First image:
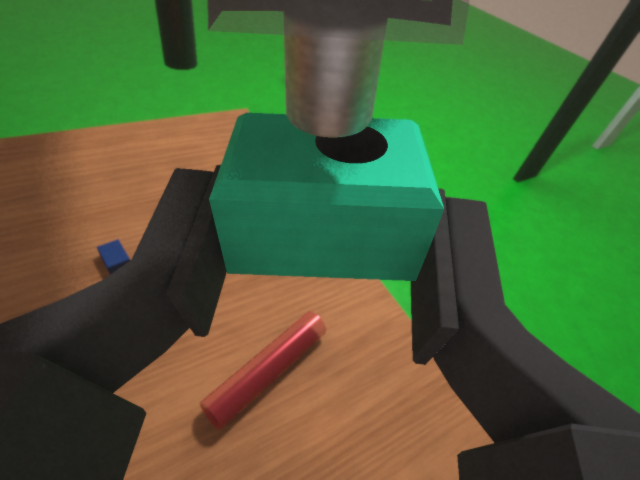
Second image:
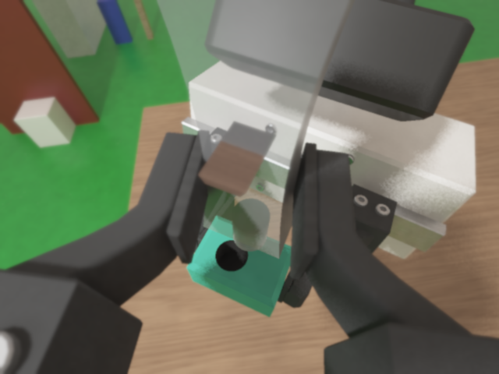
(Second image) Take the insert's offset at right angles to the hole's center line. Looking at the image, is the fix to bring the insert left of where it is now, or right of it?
The fix is to bring it left.
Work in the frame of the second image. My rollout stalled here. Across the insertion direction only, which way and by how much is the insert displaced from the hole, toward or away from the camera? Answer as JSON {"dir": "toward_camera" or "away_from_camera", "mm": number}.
{"dir": "away_from_camera", "mm": 3.6}
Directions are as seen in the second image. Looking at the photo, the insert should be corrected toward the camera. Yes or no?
Yes
